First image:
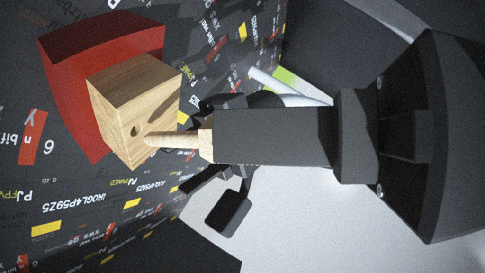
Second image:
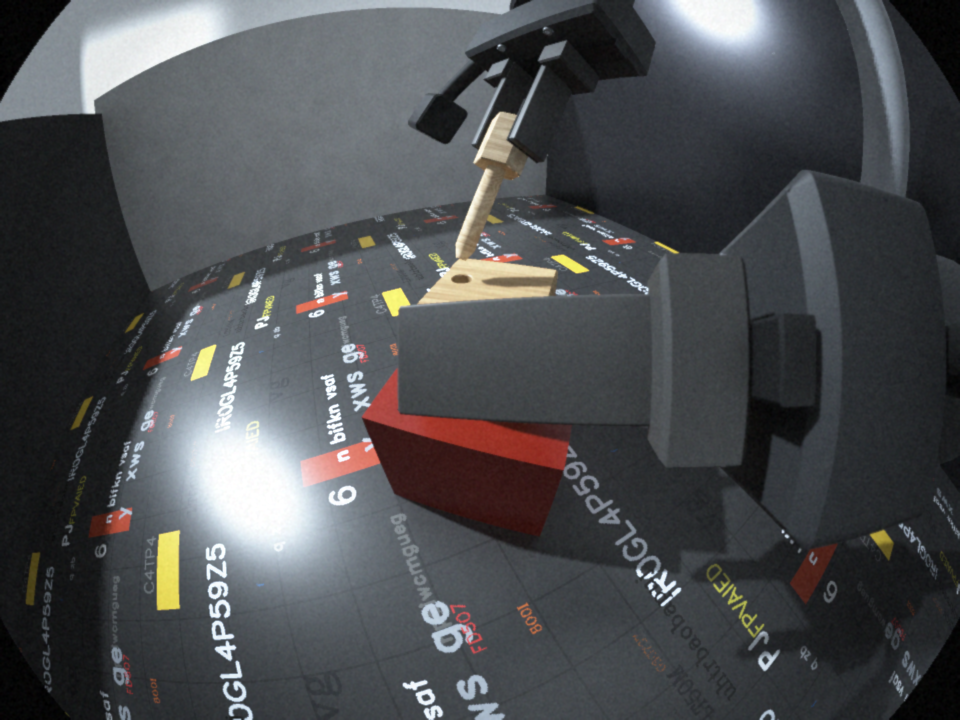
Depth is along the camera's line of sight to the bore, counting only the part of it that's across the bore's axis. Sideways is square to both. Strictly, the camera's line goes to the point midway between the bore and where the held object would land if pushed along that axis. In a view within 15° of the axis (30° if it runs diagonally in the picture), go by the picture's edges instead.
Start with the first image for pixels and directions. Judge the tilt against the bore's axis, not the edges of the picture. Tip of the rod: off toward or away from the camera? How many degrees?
Away, 24°

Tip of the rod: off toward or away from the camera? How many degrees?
Away, 24°

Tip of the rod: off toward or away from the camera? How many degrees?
Away, 24°

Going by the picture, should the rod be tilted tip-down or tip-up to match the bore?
tip-up

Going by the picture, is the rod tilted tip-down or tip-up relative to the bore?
tip-down

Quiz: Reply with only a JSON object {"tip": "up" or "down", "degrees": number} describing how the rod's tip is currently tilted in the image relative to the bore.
{"tip": "down", "degrees": 25}
